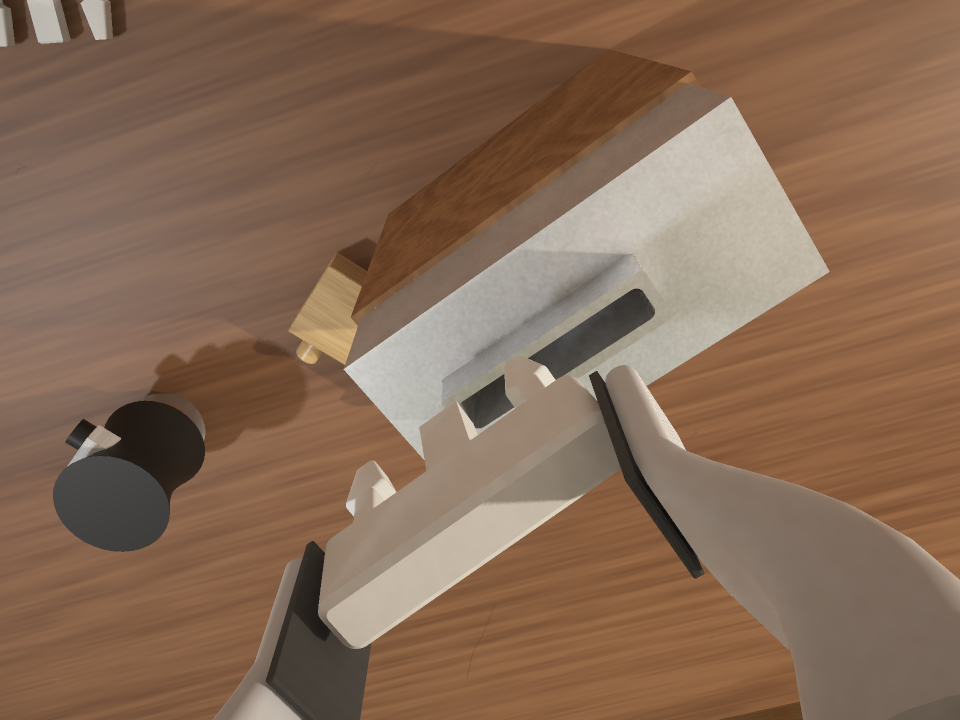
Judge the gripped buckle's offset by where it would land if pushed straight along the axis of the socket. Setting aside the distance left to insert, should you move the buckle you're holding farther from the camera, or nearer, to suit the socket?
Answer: Nearer
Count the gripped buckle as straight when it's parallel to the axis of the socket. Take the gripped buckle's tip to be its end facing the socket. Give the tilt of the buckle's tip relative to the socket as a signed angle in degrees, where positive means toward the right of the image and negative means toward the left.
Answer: -7°
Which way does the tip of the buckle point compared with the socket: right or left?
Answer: Left
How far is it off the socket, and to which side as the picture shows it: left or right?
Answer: 18 mm to the left
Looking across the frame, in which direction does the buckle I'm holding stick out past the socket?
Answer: To the left.
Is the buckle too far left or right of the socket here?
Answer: left
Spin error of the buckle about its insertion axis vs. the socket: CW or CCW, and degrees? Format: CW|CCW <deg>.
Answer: CW 2
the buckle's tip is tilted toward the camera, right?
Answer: no
